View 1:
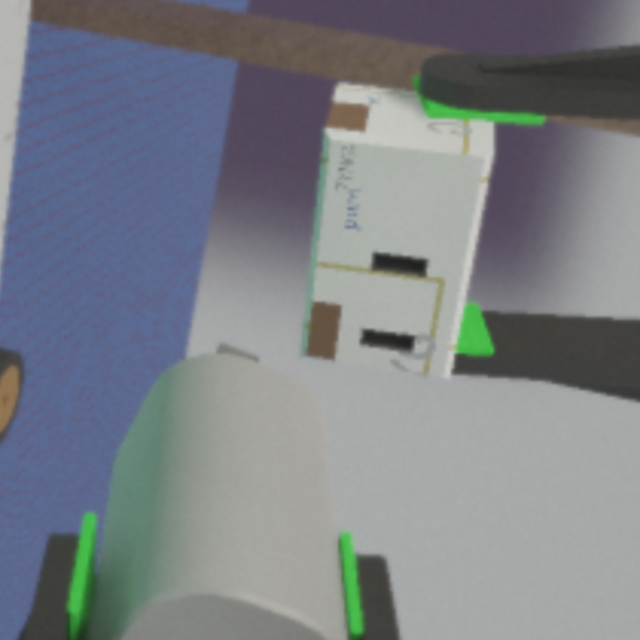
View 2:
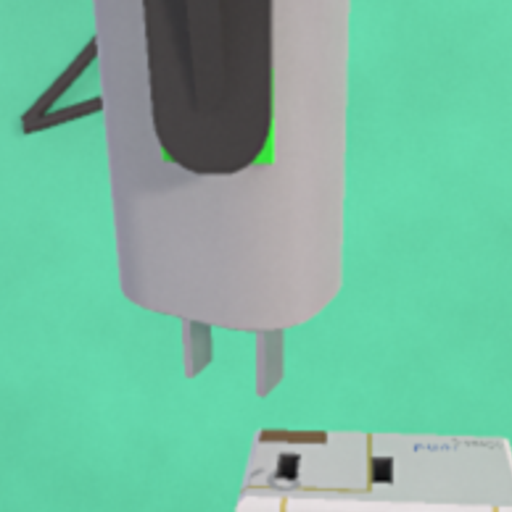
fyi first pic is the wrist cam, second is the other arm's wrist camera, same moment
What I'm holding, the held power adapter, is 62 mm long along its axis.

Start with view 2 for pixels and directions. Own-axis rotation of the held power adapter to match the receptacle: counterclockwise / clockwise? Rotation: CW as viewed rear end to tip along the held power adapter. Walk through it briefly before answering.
Across its tip, its midline runs from (195, 369) to (274, 389)
Matched to the receptacle, that would run from (189, 377) to (279, 381)
So it's rolled about 21° clockwise
Answer: counterclockwise
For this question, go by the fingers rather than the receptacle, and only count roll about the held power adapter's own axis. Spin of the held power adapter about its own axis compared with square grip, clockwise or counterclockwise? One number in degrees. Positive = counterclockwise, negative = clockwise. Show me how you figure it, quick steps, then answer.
Across its tip, its midline runs from (195, 369) to (274, 389)
Square in the fingers, that would run from (189, 377) to (279, 381)
So it's rolled about 21° clockwise
Answer: -21
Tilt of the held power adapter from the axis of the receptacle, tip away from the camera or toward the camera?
away
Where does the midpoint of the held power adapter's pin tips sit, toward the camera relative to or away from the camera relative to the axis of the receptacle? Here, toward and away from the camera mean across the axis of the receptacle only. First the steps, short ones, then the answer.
View 2: tip at (234, 379), receptacle at (334, 467)
View 1: tip at (220, 383), receptacle at (393, 303)
Let g be the gap along the axis, d the offset away from view 2's camera, and s the offset to the right in view 2
s ≈ -14.6 mm
In view 2 it looks 13.5 mm out along the axis: 0.89 g + 0.46 d + 0.03 s = 13.5
In view 1 it looks -24.4 mm across the axis (right is positive): -1.0 d - 0.04 s = -24.4
Solving: g = 2.7 mm, d = 25.0 mm
Answer: away
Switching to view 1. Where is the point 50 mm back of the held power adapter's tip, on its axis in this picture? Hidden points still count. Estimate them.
(211, 624)
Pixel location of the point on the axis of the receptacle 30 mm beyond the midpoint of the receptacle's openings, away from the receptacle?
(379, 423)
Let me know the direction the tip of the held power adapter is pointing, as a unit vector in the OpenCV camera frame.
[0.07, -0.50, 0.86]
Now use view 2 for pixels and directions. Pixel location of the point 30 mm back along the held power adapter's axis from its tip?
(228, 200)
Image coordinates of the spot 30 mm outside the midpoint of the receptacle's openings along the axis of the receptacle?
(339, 254)
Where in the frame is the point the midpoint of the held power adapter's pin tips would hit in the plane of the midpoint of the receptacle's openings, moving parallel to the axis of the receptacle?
(234, 394)
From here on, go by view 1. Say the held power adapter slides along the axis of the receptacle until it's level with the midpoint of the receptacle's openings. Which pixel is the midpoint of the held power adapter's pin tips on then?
(223, 374)
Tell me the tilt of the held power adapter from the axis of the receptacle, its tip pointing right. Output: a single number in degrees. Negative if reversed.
-9
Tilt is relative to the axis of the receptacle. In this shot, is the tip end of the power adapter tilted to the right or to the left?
It's tilted to the left.
